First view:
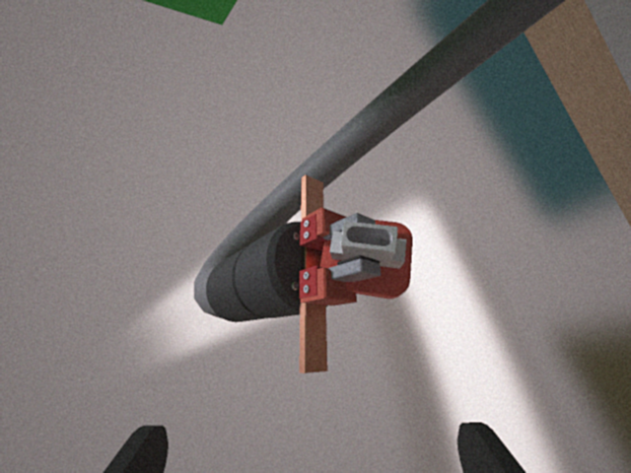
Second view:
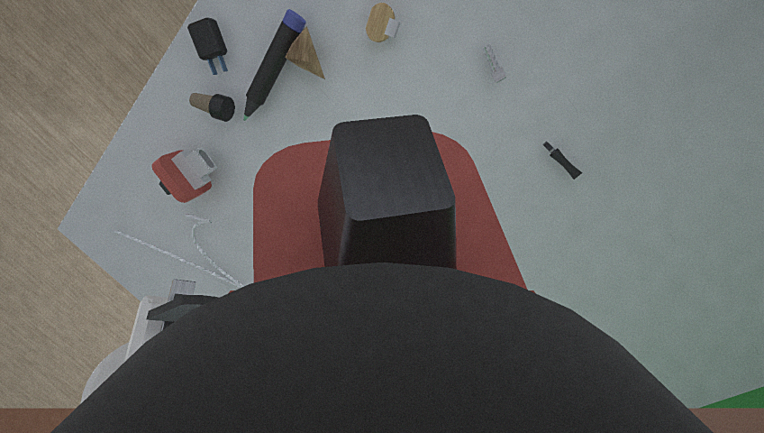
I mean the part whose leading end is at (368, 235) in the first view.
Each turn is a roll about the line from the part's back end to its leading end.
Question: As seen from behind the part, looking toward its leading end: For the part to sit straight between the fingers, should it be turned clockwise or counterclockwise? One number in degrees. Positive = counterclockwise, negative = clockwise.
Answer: -11
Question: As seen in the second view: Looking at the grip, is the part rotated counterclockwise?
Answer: Yes
